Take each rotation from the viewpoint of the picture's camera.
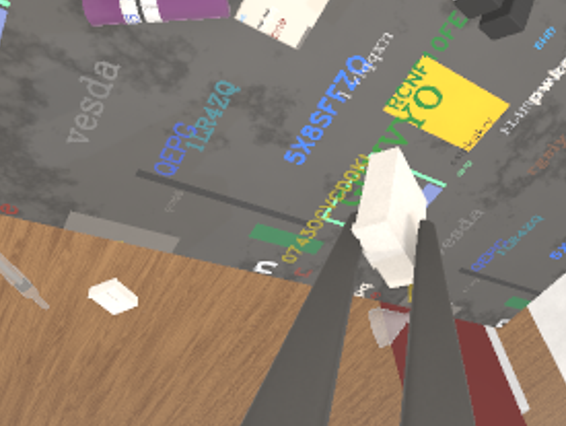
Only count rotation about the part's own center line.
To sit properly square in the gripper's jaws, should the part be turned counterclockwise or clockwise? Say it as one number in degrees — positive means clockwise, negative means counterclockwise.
28

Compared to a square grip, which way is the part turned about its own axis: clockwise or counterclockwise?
counterclockwise

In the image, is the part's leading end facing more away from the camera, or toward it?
away
